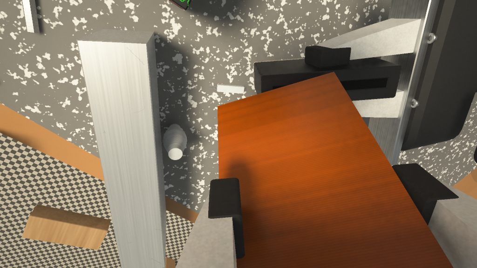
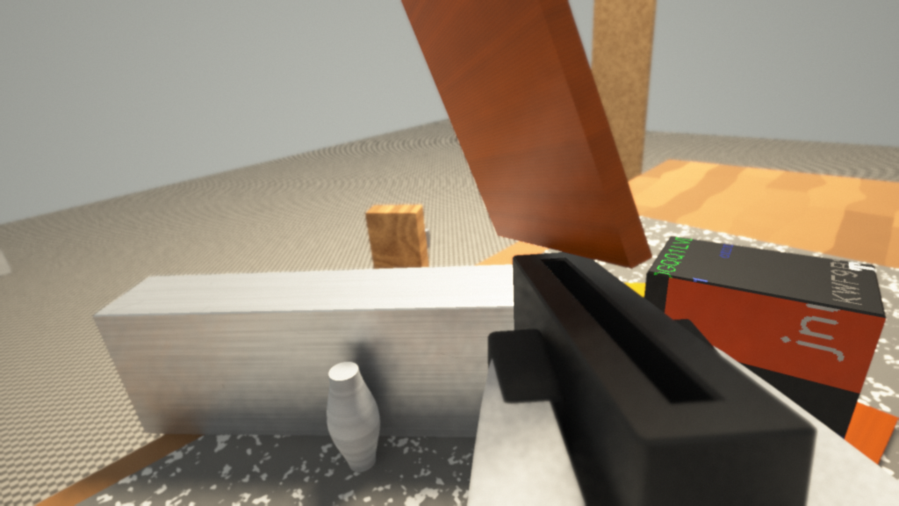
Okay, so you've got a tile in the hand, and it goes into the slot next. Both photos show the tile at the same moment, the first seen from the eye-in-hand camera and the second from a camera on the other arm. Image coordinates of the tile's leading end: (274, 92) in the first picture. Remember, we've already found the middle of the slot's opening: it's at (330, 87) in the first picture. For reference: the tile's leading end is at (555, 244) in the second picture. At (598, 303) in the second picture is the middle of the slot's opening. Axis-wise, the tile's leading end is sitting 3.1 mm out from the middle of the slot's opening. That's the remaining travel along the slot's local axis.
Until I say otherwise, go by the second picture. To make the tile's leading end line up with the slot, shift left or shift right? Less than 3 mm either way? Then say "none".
Right
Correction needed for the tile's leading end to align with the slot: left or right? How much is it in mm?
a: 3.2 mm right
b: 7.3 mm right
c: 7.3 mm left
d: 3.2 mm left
b
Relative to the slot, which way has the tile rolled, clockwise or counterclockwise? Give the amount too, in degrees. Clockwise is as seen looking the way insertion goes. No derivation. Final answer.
Counterclockwise, 15 degrees
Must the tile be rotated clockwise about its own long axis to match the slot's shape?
Yes
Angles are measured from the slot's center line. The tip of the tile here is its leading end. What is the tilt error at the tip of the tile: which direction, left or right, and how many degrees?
Right, 19°
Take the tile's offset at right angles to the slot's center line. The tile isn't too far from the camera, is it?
Yes, it is.
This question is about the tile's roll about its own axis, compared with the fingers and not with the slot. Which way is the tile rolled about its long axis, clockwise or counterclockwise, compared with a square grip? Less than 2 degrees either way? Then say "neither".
Counterclockwise
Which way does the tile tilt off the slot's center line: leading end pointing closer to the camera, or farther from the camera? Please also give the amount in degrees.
Farther, 6 degrees
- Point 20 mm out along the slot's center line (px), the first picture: (349, 100)
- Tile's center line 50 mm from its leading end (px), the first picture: (300, 186)
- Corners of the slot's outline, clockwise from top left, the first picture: (273, 86), (388, 78), (386, 87), (273, 96)
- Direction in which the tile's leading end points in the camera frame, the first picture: [-0.07, -0.72, 0.69]
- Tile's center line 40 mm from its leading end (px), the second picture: (481, 51)
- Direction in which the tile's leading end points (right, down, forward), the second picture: [0.39, 0.89, 0.23]
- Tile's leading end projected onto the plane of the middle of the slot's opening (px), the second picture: (555, 258)
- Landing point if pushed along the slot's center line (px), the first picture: (273, 90)
